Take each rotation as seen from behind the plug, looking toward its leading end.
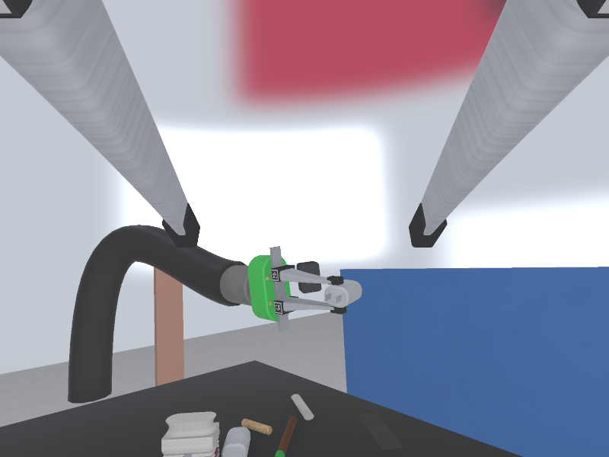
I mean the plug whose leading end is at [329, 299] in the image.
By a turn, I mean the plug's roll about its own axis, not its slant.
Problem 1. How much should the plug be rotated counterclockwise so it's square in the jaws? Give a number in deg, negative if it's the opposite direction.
-9.1
